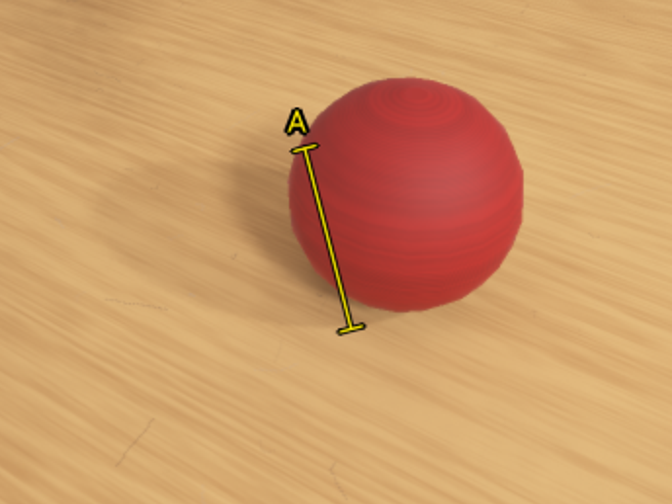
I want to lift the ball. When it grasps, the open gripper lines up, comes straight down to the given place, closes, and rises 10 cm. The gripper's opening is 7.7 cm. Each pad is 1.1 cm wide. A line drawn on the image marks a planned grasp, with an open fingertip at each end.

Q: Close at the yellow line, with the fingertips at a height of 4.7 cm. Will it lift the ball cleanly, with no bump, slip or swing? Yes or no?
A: No
